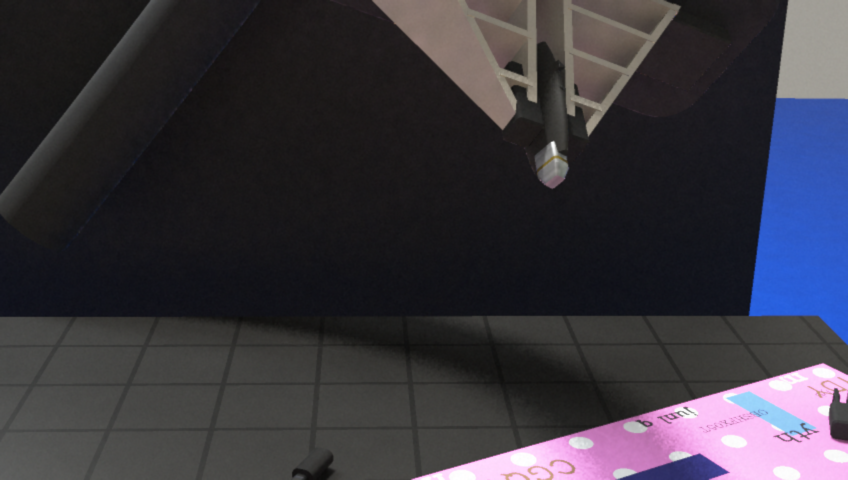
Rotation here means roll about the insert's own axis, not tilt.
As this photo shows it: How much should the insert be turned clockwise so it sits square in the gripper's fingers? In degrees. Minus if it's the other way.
-11.6
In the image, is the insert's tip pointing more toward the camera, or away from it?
Toward
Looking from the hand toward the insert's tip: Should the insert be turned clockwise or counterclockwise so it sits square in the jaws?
Clockwise
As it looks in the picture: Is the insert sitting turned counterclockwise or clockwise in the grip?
Clockwise
